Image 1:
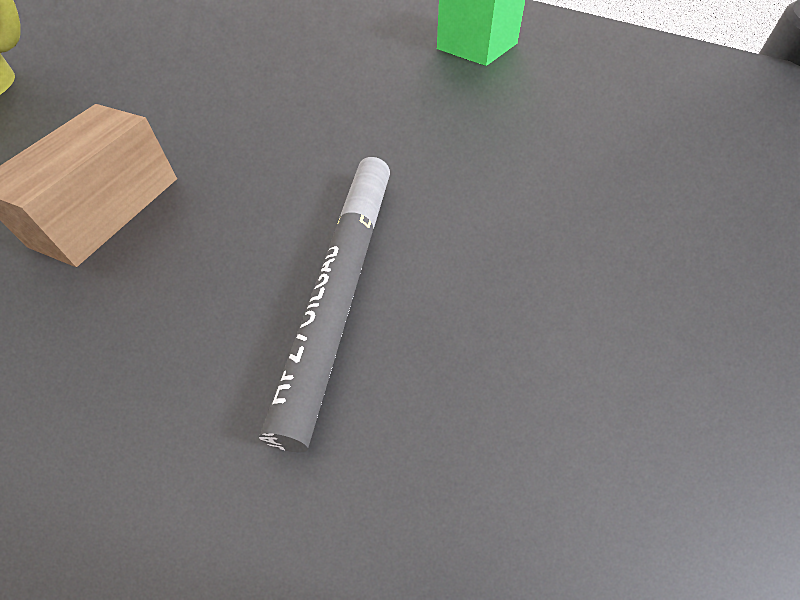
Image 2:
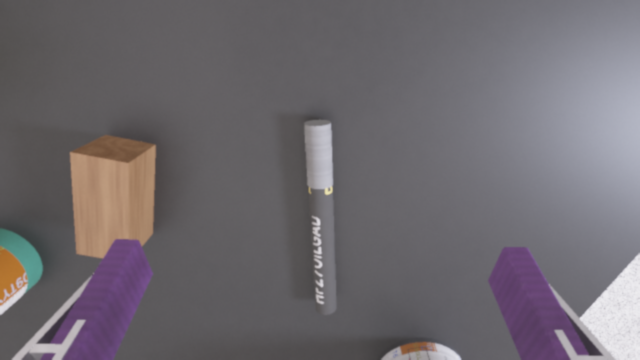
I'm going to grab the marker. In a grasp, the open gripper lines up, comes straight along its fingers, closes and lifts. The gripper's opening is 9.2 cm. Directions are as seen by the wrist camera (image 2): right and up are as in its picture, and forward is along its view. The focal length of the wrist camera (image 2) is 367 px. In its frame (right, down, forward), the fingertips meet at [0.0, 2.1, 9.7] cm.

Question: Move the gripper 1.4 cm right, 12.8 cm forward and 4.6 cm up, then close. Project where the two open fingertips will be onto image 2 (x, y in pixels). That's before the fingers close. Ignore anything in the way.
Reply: [267, 138] and [417, 141]

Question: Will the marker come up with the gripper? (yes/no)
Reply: yes

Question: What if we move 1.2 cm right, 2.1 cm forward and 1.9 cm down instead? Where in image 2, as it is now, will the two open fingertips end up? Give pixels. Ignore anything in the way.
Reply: [215, 302] and [500, 308]

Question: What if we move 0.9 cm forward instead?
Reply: [162, 250] and [478, 256]
